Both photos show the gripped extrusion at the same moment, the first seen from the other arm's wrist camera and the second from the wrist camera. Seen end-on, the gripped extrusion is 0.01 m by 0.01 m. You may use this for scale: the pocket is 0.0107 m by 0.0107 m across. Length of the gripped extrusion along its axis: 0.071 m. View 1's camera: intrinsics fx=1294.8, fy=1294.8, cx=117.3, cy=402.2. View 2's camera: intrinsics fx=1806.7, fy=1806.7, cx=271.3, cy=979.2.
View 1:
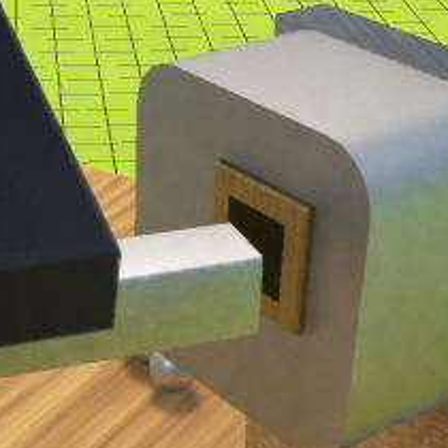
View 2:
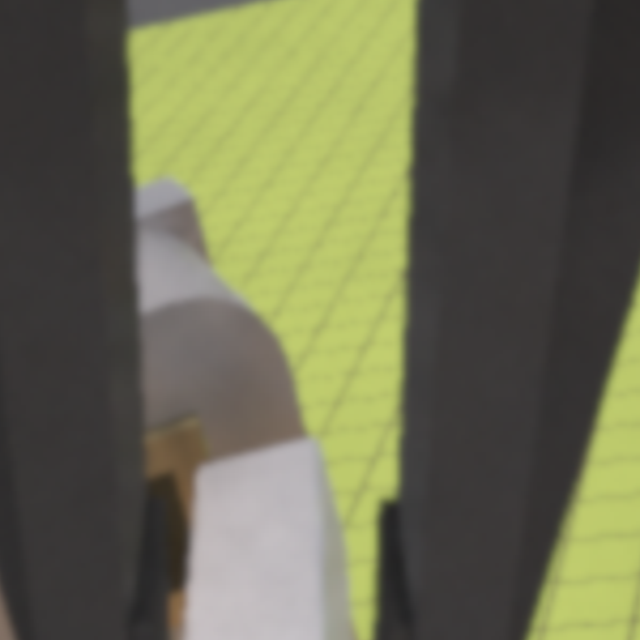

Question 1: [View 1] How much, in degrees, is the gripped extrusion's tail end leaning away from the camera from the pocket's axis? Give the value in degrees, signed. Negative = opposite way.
+14

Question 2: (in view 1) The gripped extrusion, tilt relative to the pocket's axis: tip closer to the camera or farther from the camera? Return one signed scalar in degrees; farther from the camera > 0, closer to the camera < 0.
-14

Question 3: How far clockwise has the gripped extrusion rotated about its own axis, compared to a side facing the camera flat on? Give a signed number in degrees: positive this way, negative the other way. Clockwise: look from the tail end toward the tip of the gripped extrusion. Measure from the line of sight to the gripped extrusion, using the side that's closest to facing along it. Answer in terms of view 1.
+29

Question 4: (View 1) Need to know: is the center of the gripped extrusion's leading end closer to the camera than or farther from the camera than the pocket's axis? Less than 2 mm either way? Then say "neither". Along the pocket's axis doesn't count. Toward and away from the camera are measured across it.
Closer

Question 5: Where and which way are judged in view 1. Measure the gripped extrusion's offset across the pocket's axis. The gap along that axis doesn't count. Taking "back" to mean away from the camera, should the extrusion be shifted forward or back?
back

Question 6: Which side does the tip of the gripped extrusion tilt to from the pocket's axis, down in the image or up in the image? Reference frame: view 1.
Down

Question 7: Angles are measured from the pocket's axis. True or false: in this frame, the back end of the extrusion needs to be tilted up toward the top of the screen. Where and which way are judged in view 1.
False

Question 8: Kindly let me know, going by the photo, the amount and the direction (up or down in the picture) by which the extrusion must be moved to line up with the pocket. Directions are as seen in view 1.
Up, 3 mm

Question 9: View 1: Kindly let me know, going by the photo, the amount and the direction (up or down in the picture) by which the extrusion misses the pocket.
Down, 3 mm

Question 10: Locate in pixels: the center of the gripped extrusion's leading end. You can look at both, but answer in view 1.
(242, 278)

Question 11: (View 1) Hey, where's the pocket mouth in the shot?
(253, 248)

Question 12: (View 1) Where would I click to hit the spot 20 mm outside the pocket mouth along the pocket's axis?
(124, 292)

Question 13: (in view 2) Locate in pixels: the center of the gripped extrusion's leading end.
(272, 510)

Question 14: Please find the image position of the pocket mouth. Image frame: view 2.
(132, 548)

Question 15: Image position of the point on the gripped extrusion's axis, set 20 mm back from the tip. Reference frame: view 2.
(273, 632)

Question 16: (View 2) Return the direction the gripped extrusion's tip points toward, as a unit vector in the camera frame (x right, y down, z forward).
[0.00, -0.64, 0.77]

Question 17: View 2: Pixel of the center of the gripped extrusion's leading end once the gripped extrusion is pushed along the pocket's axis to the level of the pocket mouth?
(236, 464)

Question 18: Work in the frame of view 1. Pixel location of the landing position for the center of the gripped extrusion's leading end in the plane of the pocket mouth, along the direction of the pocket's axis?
(313, 253)
